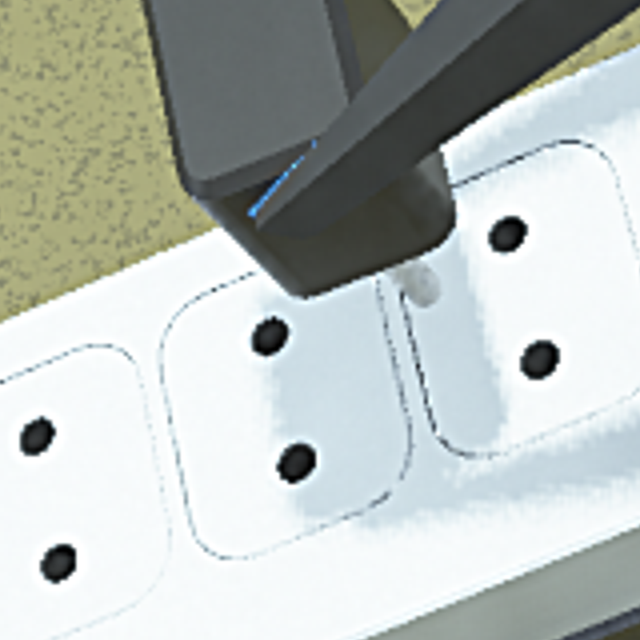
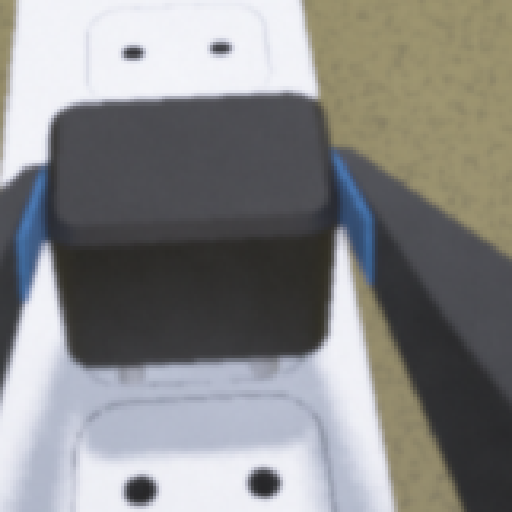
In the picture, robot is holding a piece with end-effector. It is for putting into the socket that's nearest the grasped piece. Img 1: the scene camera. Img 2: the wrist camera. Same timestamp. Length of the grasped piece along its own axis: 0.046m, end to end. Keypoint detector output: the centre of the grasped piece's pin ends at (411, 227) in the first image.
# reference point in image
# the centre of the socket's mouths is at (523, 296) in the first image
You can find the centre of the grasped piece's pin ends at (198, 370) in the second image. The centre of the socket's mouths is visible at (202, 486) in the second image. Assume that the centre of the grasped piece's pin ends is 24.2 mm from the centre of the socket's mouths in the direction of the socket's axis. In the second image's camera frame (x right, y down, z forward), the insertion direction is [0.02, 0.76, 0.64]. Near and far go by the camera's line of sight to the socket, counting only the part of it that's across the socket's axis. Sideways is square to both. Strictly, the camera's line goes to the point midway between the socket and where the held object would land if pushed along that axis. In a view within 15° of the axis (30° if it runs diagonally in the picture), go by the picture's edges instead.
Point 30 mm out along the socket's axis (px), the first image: (419, 195)
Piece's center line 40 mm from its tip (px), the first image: (269, 66)
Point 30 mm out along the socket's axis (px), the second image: (197, 369)
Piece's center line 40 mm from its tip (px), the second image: (190, 188)
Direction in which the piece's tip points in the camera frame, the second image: [0.02, 0.73, 0.69]
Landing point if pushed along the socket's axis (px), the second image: (202, 463)
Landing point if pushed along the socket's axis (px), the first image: (495, 307)

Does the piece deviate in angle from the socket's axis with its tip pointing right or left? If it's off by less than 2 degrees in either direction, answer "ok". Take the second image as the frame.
ok

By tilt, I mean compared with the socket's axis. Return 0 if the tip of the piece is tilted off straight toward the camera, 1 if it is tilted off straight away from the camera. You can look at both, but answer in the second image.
1

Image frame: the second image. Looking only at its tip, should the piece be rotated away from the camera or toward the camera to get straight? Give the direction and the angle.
Toward the camera, 3°

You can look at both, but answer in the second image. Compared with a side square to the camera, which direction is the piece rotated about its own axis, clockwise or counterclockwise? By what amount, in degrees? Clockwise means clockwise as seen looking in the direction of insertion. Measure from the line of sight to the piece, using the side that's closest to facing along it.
Counterclockwise, 1 degree

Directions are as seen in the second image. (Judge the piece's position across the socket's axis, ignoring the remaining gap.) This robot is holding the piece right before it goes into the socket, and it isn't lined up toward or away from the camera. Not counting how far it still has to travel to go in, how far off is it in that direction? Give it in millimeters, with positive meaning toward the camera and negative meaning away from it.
-4 mm

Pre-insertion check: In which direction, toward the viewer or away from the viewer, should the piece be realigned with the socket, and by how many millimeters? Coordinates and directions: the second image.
Toward the viewer, 4 mm

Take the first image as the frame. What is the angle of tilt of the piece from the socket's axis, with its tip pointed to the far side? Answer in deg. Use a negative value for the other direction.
+1

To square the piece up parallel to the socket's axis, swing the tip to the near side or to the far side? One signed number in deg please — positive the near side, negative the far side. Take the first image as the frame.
+1
